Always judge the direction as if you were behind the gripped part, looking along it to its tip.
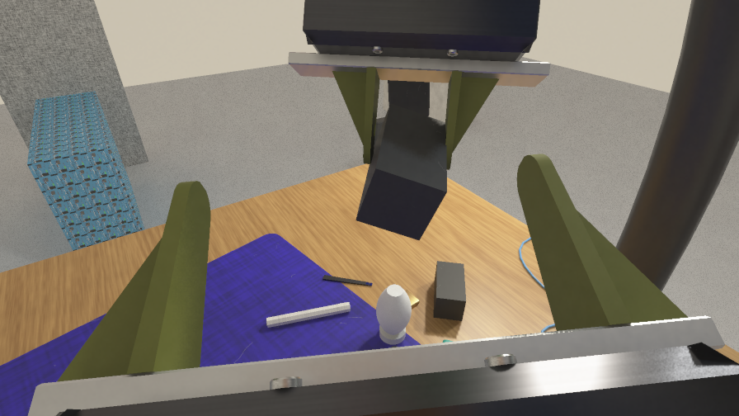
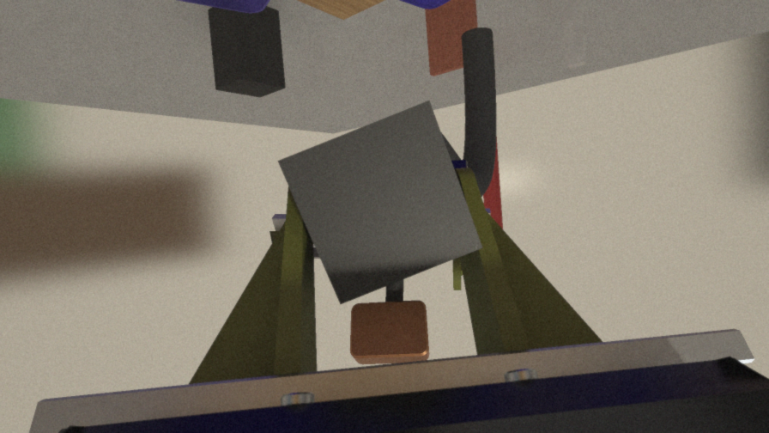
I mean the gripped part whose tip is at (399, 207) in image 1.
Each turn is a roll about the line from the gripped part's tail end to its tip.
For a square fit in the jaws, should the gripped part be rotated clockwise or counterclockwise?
Clockwise
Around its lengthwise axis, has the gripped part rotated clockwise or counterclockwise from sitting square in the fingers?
Counterclockwise
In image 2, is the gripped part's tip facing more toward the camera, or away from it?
Away
